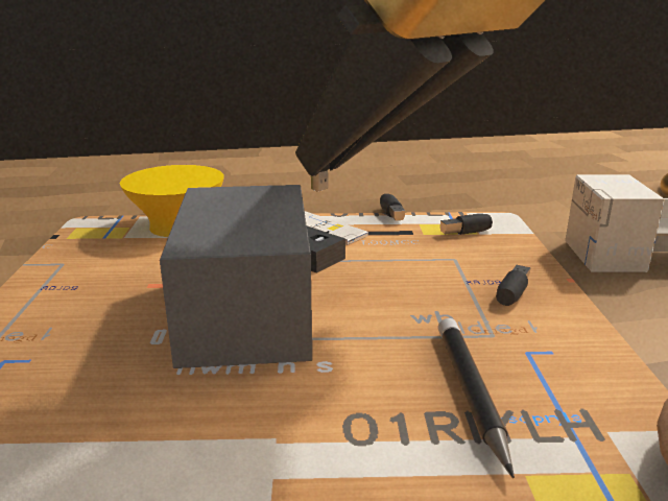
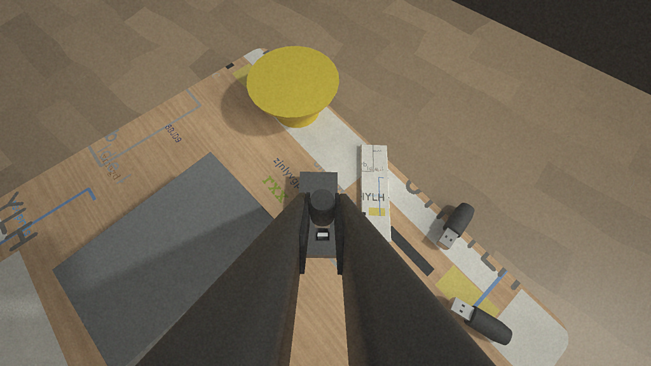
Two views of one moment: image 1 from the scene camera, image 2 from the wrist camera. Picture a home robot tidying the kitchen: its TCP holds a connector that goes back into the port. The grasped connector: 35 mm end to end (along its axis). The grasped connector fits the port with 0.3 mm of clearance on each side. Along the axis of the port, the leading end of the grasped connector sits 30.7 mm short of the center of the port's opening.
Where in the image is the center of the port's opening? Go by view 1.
(319, 237)
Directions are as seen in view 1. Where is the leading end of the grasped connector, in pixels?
(318, 189)
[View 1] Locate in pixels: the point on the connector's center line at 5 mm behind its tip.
(318, 180)
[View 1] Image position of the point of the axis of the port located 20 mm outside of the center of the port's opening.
(318, 206)
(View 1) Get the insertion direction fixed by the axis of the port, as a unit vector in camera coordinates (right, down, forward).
[0.00, 0.91, 0.41]
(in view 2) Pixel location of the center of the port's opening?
(322, 234)
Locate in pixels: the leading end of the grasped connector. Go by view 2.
(322, 221)
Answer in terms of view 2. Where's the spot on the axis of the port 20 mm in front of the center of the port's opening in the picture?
(322, 226)
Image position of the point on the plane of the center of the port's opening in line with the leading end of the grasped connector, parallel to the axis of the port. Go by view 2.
(322, 234)
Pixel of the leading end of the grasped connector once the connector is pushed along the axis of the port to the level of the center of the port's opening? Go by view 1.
(319, 237)
